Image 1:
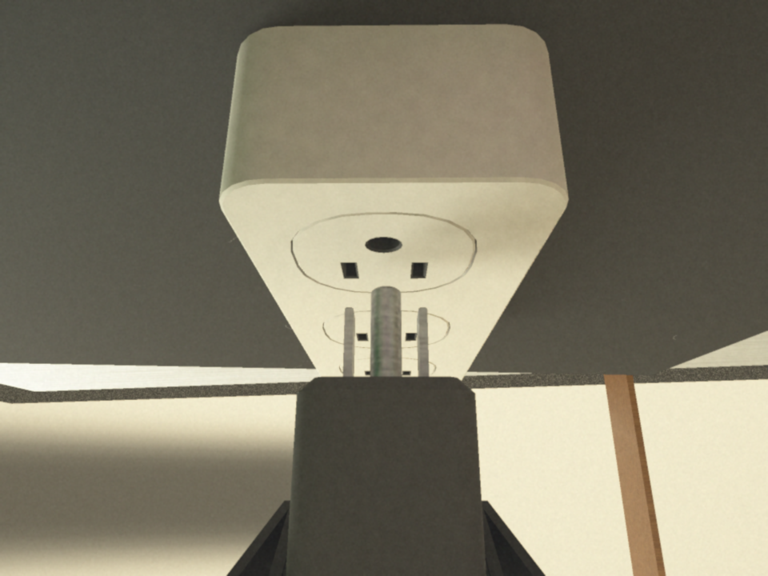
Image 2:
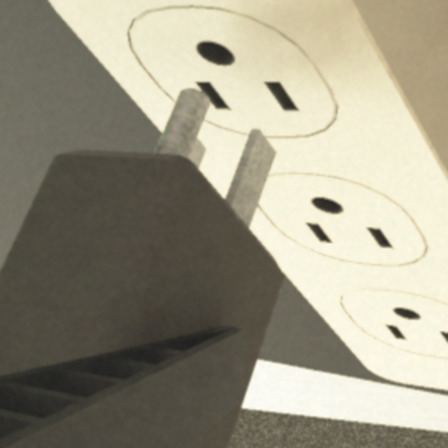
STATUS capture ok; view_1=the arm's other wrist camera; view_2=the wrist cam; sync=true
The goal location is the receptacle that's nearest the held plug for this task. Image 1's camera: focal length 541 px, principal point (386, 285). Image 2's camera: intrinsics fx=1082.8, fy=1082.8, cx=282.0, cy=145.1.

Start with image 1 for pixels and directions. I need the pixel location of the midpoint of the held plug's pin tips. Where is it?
(386, 302)
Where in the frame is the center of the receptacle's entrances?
(384, 259)
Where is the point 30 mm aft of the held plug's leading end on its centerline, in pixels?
(386, 493)
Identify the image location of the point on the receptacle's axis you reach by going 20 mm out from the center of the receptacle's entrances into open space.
(383, 372)
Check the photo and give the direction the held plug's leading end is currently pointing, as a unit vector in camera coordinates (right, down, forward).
[0.00, -0.93, 0.36]
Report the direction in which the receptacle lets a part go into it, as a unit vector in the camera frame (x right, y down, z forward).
[0.00, -0.93, 0.36]
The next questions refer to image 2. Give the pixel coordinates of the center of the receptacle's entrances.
(232, 76)
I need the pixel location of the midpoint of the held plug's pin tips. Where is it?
(214, 118)
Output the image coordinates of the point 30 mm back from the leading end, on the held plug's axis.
(142, 299)
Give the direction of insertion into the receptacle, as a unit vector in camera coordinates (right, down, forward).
[0.30, -0.84, 0.46]
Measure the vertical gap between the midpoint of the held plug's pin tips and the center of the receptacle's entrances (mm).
8 mm
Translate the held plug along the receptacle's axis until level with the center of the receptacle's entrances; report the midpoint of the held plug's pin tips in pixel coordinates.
(232, 73)
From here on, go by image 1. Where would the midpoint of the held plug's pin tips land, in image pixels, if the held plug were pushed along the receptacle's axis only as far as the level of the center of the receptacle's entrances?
(386, 257)
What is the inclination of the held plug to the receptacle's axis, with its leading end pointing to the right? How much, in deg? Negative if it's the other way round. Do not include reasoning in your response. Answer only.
0.0
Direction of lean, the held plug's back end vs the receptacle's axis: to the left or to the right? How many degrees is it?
0.0 degrees
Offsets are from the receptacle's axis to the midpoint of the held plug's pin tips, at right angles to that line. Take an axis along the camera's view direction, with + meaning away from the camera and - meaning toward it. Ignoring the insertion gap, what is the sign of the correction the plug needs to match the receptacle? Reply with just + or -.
+
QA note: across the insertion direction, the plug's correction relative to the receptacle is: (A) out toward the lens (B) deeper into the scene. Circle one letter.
B
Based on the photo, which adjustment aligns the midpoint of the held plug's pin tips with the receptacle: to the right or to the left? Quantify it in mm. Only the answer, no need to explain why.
0 mm
